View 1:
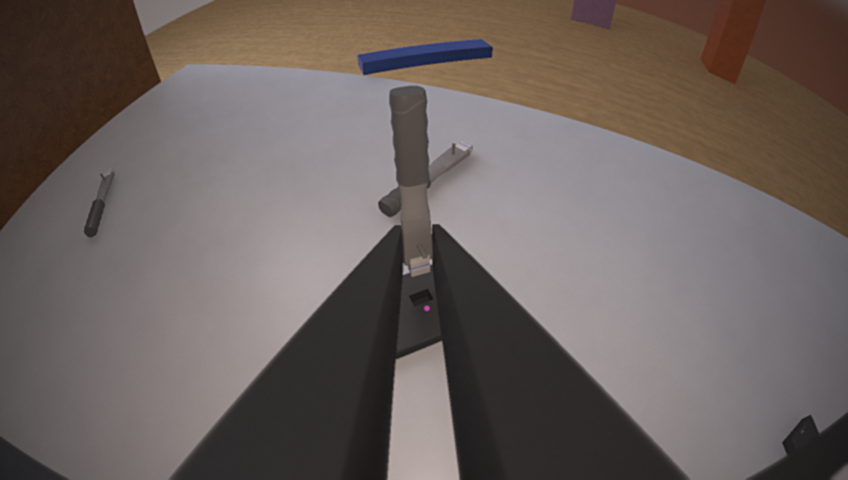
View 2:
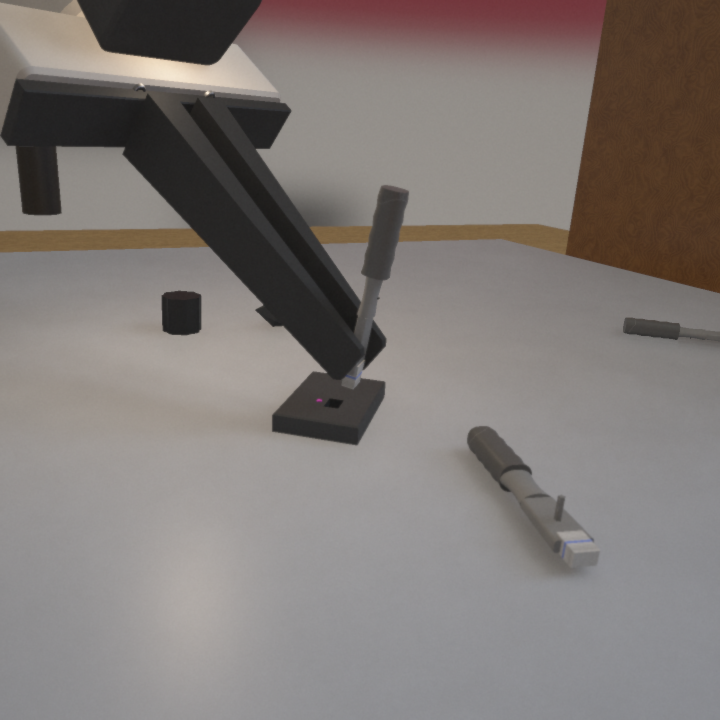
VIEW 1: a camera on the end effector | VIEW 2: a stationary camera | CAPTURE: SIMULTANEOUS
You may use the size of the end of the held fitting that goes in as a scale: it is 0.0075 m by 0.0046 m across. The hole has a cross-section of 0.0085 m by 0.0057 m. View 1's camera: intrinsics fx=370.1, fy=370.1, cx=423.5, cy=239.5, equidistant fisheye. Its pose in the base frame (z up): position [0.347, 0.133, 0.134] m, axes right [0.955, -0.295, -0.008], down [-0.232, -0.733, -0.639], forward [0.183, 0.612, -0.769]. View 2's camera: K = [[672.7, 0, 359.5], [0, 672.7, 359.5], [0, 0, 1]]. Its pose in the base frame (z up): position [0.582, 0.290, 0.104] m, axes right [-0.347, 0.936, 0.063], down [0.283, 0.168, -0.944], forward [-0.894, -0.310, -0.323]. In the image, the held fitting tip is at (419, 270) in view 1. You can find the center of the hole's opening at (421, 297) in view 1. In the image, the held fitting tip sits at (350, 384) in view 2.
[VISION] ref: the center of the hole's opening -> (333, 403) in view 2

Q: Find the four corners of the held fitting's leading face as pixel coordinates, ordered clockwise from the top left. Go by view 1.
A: (408, 269), (425, 264), (430, 271), (411, 277)
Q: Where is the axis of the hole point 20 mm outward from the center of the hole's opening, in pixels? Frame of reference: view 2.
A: (336, 352)
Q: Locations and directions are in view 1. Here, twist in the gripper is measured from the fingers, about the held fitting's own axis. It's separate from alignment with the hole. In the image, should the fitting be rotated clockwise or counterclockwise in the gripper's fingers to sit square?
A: clockwise
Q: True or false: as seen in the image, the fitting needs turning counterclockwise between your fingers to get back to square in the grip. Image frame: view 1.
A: False
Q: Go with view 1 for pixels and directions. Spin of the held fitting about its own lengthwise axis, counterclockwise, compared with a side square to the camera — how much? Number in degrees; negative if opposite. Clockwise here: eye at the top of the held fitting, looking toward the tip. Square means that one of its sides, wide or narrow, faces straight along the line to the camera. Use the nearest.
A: 17
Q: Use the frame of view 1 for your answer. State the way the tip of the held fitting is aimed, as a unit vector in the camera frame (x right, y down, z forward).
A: [0.04, 0.75, 0.66]
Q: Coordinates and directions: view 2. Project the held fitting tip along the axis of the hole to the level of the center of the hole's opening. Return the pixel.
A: (349, 407)
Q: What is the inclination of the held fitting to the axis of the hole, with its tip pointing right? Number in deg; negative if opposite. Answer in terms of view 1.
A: 1
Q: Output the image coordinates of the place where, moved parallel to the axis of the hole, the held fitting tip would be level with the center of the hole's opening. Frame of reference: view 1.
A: (419, 283)
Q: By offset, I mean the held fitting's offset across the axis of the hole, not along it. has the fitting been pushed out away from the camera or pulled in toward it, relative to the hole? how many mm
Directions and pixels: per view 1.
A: pushed out away from the camera, 6.7 mm
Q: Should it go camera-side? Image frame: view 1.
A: Yes.
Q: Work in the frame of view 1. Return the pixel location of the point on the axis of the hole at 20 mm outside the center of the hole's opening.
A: (420, 268)
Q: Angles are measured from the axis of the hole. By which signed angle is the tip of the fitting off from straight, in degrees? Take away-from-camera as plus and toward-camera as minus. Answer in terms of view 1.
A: -9°
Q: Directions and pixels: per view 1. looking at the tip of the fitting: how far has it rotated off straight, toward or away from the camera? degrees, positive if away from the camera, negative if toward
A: -9°
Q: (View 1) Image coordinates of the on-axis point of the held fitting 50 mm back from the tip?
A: (411, 155)
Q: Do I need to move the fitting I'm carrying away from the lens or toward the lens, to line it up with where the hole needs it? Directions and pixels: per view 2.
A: I need to move it away from the lens.
